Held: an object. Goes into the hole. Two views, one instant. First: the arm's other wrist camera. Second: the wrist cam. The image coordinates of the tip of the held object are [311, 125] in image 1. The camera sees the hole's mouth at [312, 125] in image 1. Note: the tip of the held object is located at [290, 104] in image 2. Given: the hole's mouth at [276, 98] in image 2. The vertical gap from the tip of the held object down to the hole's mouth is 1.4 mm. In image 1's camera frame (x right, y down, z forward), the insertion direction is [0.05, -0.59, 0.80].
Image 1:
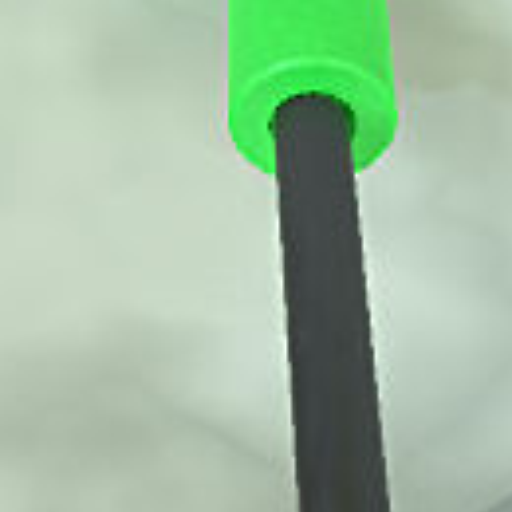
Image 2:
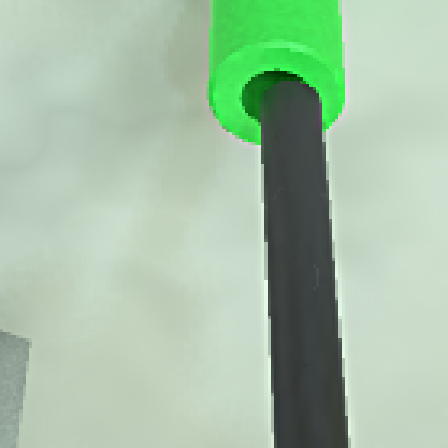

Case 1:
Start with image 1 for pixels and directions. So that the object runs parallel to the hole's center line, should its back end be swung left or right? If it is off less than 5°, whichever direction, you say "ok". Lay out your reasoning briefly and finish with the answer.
Tip at [311, 125]
30 mm back along its center line: [342, 487]
If it were straight, that would be at [329, 495]
The difference has a component of 13.1 px right
At about 18.81 px/mm, that's 13.1 / 18.81 = 0.7 mm
Its back end leans asin(0.7 / 30) = 1° that way, so its tip points left
Answer: ok

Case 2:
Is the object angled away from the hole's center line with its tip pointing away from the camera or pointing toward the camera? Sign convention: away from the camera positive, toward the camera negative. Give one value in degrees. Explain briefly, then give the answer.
If it were straight, the object would be seen about 41° from end-on
It's seen about 40° from end-on
Its back end leans 41 - 40 = 1° toward the camera, so its tip points away from the camera
Answer: 1

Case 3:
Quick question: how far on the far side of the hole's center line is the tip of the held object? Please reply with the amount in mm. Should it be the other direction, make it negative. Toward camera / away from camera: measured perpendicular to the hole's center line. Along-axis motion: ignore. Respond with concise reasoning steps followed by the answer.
Image 1: tip at [311, 125], hole at [312, 125]
Image 2: tip at [290, 104], hole at [276, 98]
Let g be the gap along the axis, d the offset away from image 1's camera, and s the offset to the right in image 1
s ≈ -0.1 mm
In image 1 it looks 0.0 mm out along the axis: 0.66 g + 0.75 d = 0.0
In image 2 it looks 1.1 mm across the axis (right is positive): -0.94 d + 0.34 s = 1.1
Solving: g = 1.4 mm, d = -1.2 mm
Answer: -1.2
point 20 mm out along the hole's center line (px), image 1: [324, 354]
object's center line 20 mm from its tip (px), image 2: [301, 290]
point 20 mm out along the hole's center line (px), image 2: [279, 278]
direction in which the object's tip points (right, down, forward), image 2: [0.03, -0.58, 0.82]
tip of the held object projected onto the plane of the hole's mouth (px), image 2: [290, 93]
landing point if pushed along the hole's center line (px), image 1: [310, 111]
